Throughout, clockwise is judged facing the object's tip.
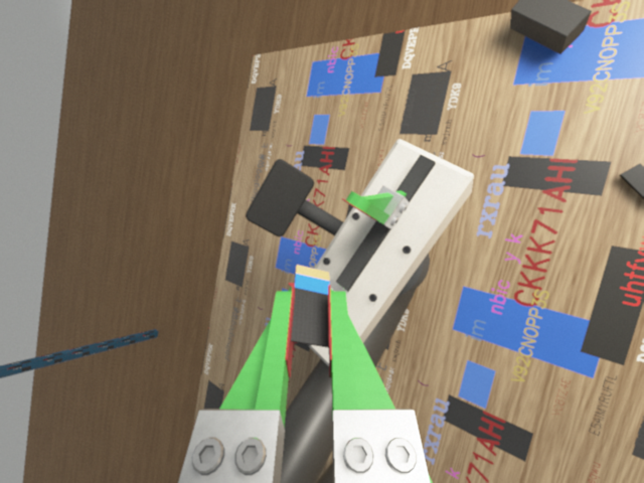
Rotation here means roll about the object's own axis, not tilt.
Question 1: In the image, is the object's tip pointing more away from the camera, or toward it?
Away
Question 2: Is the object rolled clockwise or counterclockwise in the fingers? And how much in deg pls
Counterclockwise, 19°
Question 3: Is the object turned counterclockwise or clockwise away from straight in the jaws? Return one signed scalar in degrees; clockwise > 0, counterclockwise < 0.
-19
